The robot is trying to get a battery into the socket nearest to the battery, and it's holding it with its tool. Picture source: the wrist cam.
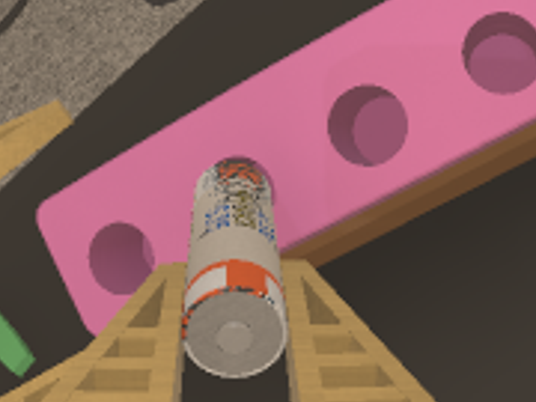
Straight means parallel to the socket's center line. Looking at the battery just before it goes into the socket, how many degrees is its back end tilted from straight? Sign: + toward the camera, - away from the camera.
+16°

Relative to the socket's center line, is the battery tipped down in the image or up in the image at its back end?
Down

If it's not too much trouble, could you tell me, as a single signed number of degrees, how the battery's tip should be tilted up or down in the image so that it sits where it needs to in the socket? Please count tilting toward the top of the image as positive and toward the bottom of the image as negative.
-21°

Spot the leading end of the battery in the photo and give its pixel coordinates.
(232, 195)

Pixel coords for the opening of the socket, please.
(237, 195)

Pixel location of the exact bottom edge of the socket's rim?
(242, 234)

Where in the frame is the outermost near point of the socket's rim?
(275, 190)

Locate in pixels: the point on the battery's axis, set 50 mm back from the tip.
(234, 334)

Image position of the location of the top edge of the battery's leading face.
(227, 160)

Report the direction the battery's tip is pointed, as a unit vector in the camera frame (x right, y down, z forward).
[0.00, -0.41, 0.91]

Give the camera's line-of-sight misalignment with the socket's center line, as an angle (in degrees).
18°

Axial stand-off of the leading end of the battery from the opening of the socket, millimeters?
3.1 mm

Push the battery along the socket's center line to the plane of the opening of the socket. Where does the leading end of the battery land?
(237, 195)

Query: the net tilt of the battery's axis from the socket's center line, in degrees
27°
